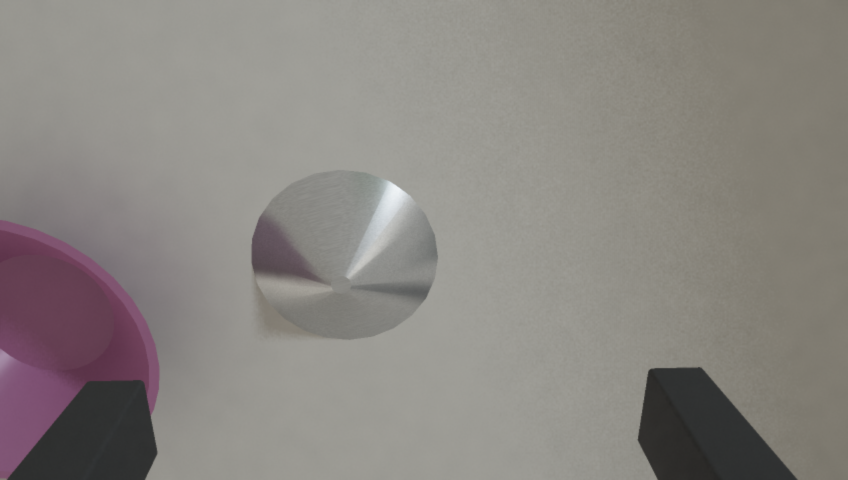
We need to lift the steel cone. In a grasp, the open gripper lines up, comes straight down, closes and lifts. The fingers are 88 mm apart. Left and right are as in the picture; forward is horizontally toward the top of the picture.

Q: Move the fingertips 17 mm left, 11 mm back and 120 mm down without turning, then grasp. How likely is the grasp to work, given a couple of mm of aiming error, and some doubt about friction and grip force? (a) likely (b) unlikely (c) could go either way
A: b

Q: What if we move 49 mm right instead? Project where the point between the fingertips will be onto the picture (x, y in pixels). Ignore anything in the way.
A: [670, 405]

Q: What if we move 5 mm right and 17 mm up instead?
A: [436, 478]

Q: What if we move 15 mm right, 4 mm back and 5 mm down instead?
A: [482, 412]
